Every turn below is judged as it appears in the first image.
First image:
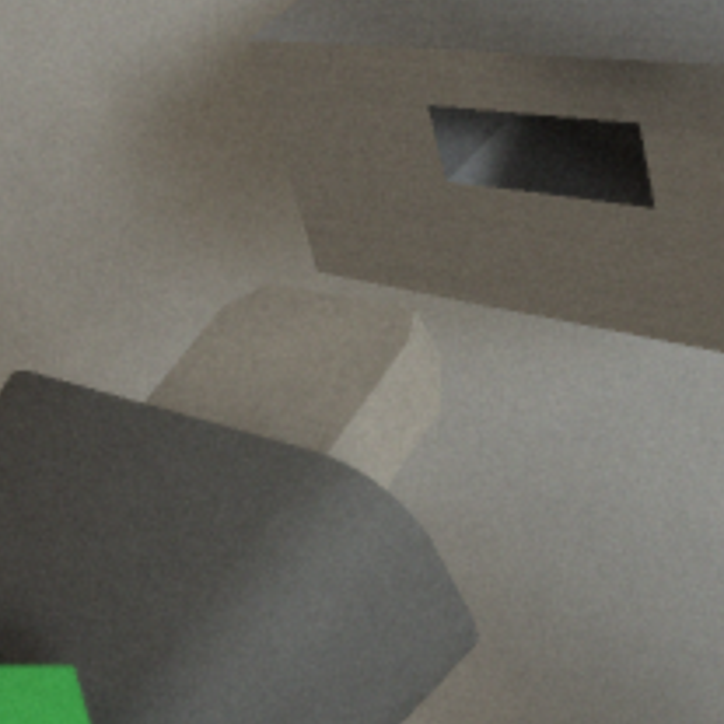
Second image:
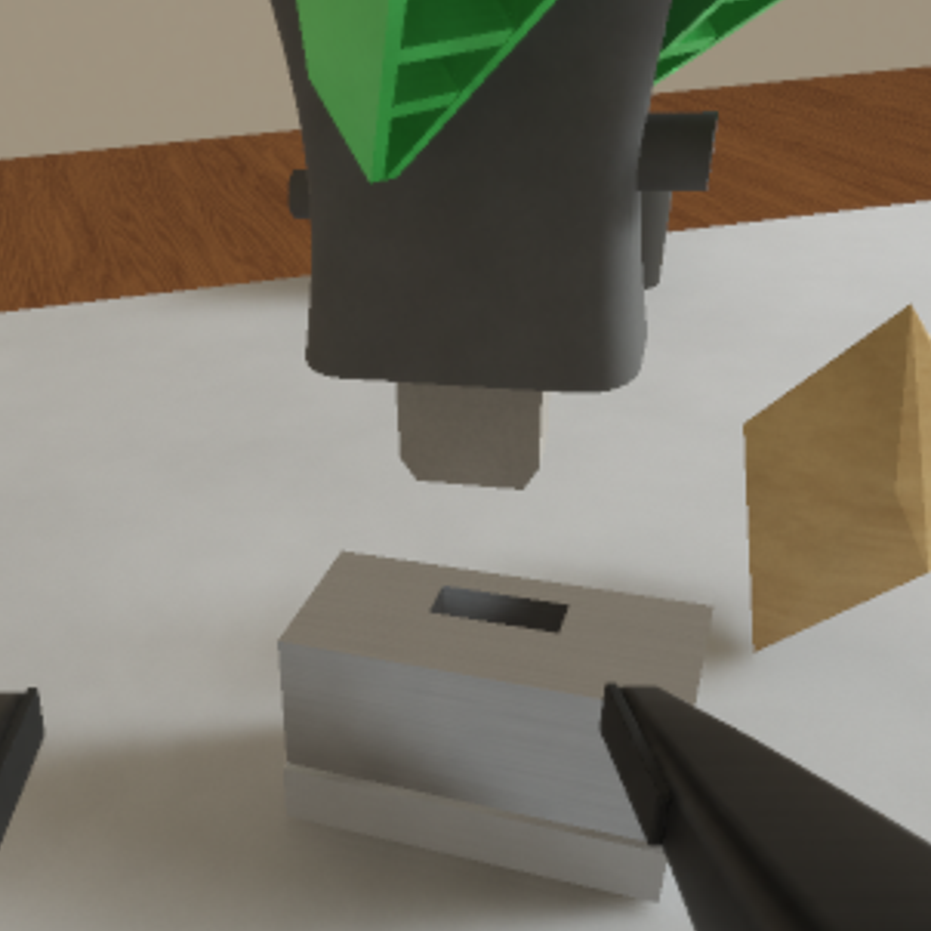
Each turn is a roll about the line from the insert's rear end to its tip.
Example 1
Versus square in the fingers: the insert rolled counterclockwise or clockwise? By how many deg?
counterclockwise, 32°
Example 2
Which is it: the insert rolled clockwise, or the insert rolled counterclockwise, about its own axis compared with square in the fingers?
counterclockwise
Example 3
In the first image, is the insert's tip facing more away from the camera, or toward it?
away
